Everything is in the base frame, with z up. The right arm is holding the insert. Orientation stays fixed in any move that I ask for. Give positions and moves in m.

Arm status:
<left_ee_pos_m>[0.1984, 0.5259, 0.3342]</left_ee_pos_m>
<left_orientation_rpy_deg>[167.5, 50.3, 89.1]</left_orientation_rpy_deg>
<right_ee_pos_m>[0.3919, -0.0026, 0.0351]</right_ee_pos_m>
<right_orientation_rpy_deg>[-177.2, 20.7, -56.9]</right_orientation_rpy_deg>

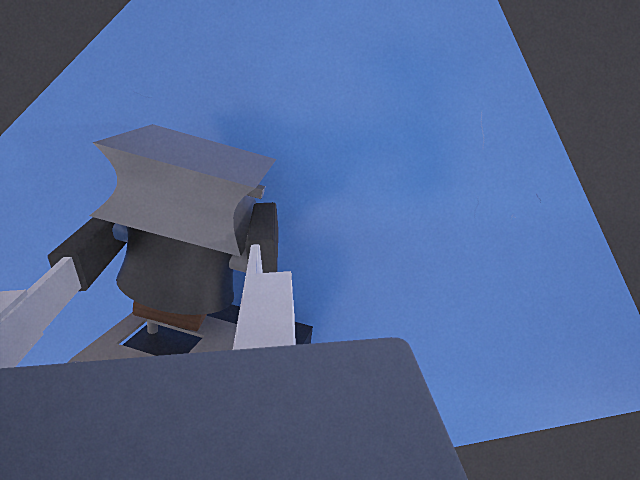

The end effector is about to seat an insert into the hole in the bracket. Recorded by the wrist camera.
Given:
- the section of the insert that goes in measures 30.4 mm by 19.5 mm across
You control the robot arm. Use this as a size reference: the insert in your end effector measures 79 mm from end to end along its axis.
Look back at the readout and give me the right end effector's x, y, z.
[0.3919, -0.0026, 0.0351]
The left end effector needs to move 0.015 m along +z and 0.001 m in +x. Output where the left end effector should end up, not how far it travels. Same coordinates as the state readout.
[0.1994, 0.5259, 0.3492]
